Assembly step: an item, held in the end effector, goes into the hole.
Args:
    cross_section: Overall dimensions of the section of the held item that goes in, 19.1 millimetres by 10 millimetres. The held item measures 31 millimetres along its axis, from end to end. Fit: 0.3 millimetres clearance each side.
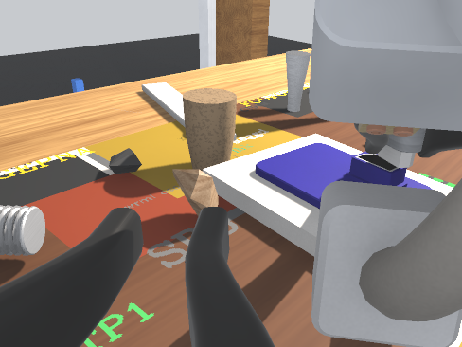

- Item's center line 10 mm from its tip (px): (400, 141)
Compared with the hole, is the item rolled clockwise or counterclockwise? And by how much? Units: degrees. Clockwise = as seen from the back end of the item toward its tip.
25° clockwise
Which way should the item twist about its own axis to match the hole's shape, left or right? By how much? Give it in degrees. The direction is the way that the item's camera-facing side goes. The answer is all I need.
25° right
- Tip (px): (395, 161)
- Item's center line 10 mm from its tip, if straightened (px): (399, 142)
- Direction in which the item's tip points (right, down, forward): [-0.08, 0.92, 0.38]
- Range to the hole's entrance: 23.0 cm
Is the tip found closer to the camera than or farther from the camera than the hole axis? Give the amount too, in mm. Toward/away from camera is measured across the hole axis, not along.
4.5 mm closer
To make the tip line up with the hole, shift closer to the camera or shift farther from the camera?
Farther
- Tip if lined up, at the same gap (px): (380, 155)
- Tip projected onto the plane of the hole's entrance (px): (394, 167)
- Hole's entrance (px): (379, 161)
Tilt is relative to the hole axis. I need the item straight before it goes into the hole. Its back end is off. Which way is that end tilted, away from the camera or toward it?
Away from the camera.
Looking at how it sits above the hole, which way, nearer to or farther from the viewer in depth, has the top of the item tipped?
Away from the viewer
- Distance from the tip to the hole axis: 9.1 mm
